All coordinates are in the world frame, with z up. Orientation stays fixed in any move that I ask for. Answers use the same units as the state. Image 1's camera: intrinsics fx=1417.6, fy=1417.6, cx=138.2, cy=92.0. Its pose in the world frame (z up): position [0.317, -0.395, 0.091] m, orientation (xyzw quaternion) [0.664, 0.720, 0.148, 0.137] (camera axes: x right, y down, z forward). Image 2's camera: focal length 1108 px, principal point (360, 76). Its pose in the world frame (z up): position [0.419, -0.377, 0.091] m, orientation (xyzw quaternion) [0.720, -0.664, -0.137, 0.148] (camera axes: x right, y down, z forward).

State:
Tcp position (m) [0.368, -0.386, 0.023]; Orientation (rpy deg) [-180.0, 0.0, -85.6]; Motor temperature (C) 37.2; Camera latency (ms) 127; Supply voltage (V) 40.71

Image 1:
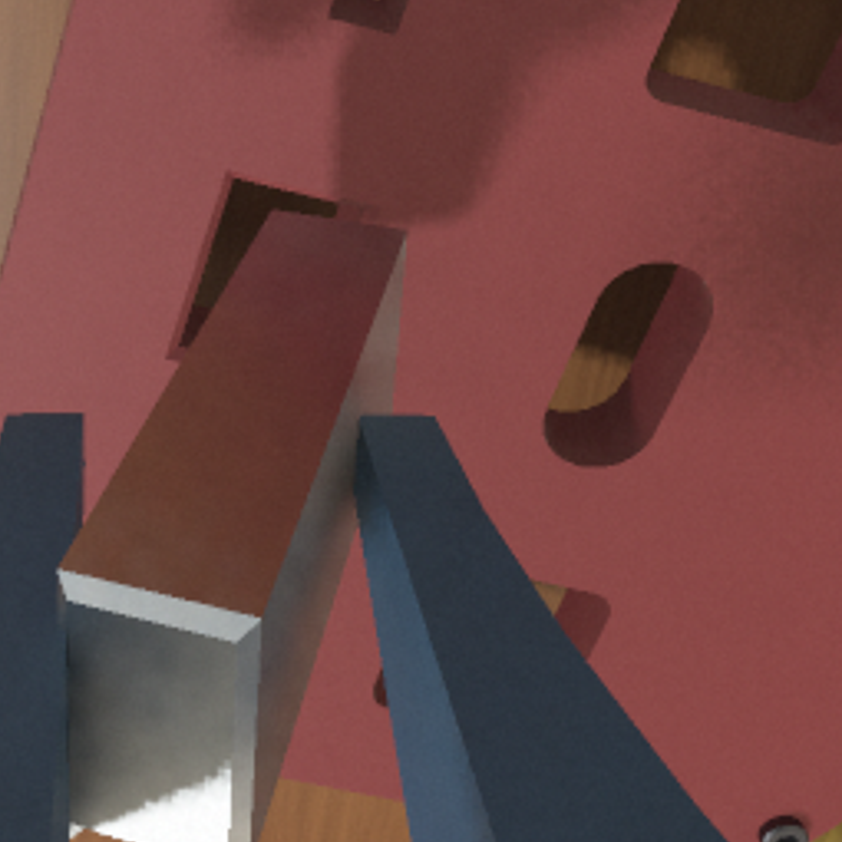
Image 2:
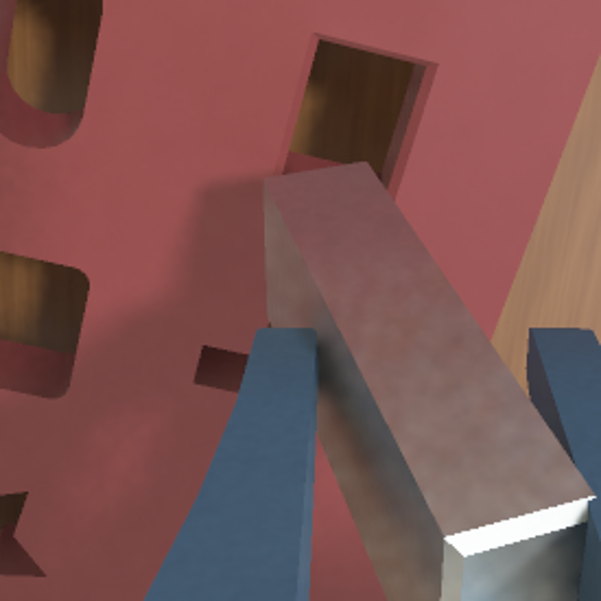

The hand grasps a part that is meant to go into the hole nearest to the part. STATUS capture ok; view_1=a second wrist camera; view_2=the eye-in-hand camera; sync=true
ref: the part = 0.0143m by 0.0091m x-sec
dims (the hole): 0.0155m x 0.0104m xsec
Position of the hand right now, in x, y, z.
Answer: [0.368, -0.386, 0.023]
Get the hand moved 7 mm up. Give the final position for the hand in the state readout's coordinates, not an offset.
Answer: [0.368, -0.386, 0.030]
